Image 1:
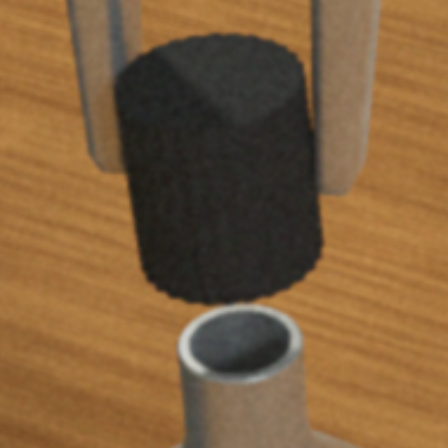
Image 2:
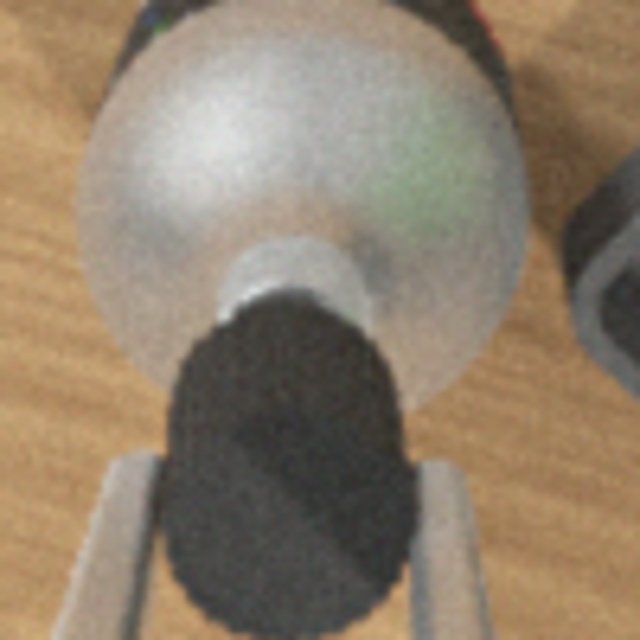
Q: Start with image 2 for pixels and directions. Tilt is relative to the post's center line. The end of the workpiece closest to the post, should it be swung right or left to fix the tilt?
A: It should be swung right.
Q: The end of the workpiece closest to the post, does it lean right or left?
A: It leans left.
